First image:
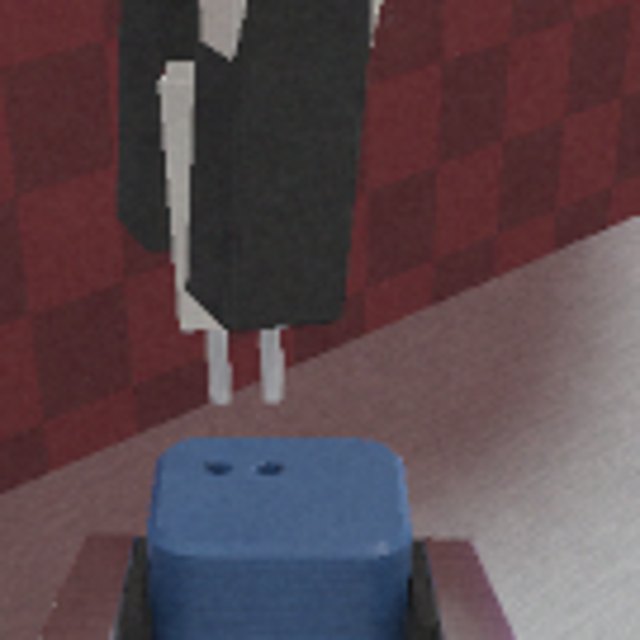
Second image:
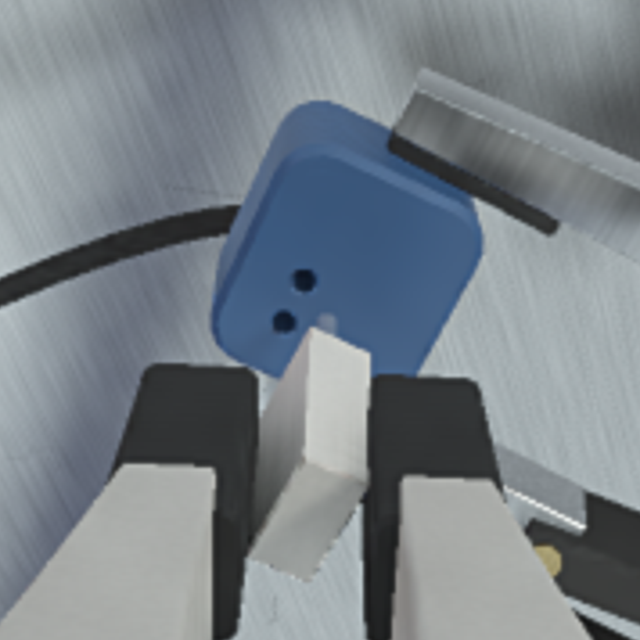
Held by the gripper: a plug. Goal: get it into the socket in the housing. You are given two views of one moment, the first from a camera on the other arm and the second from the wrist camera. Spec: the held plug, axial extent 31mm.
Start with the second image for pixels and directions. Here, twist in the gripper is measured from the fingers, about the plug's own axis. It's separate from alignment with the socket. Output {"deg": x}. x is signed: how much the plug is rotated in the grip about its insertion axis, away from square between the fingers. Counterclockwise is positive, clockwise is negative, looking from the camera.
{"deg": -25}
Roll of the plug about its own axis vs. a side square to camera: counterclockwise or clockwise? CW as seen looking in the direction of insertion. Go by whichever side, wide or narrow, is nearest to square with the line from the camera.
Clockwise
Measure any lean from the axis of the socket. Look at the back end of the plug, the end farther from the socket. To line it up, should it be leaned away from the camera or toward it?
Toward it
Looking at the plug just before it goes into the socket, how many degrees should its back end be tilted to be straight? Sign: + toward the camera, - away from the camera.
+3°
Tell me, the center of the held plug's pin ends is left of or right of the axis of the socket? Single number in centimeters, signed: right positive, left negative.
0.22
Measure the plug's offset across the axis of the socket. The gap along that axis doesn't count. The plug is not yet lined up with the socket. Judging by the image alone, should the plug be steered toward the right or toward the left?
Toward the left
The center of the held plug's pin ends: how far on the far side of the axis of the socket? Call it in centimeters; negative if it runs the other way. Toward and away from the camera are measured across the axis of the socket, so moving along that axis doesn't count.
0.05
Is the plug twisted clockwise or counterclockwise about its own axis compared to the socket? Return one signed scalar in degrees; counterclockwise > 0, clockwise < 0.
-2
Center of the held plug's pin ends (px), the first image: [246, 398]
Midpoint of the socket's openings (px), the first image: [243, 467]
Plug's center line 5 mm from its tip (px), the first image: [243, 351]
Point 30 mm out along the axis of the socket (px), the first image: [241, 178]
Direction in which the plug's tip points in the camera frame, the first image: [0.05, 0.80, 0.60]
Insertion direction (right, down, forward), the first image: [0.00, 0.80, 0.60]
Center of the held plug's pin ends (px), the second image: [314, 343]
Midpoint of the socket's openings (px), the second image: [294, 302]
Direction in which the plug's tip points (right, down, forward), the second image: [-0.01, -0.57, 0.82]
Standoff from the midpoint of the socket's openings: 0.89 cm
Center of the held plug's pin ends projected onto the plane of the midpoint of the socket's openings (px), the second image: [314, 308]
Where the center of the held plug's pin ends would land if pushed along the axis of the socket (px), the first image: [246, 477]
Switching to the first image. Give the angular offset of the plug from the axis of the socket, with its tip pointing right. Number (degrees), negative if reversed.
3
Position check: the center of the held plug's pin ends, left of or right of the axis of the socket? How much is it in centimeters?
0.04 cm right
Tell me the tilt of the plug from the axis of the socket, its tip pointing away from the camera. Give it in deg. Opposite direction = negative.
0
